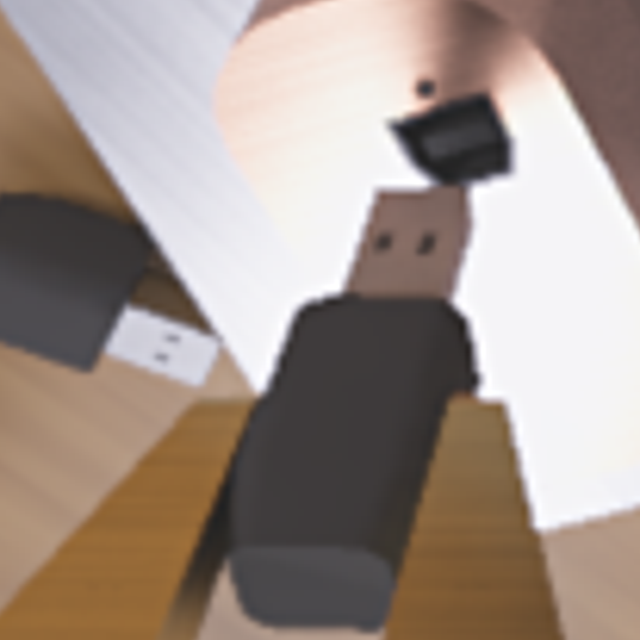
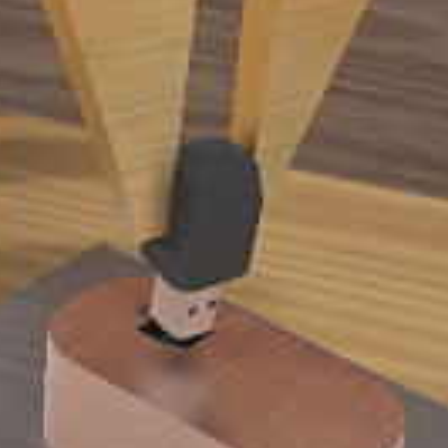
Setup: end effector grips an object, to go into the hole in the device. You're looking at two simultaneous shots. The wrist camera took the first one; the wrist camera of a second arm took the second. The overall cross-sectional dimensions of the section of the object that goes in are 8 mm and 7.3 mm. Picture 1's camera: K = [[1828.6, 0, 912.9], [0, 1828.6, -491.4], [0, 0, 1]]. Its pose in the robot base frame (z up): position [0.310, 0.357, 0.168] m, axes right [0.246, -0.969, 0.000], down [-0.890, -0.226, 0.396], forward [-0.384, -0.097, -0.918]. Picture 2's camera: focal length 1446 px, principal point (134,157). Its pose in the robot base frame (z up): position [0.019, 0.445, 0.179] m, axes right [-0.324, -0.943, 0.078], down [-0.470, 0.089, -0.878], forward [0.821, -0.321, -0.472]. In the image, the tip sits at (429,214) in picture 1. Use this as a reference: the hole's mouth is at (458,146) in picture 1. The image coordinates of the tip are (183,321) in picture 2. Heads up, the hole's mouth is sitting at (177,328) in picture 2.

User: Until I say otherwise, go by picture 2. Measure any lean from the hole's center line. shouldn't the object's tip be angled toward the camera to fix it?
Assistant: yes
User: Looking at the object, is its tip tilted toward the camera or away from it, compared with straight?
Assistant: away
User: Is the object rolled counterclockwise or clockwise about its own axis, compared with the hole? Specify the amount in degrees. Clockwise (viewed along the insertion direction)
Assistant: clockwise, 19 deg
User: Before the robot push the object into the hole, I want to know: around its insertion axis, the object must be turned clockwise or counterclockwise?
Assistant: Counterclockwise
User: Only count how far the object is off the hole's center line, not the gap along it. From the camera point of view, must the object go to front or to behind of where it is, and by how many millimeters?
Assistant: To behind, 3.9 mm
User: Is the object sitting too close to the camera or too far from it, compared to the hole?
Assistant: Too close
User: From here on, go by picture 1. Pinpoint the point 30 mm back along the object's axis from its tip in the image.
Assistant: (319,576)
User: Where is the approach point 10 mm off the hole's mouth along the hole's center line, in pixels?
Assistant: (429,235)
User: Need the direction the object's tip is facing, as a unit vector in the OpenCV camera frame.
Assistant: [0.03, -0.50, 0.86]
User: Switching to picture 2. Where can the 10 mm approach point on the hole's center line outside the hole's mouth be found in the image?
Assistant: (183,276)
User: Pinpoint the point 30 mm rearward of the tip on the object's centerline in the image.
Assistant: (212,166)
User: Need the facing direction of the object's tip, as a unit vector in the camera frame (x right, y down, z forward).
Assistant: [-0.12, 0.81, 0.57]
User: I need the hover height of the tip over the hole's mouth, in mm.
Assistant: 4.1 mm
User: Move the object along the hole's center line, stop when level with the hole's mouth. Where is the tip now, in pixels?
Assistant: (181,342)
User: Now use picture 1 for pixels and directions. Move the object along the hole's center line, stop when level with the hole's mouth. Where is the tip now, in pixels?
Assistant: (441,178)
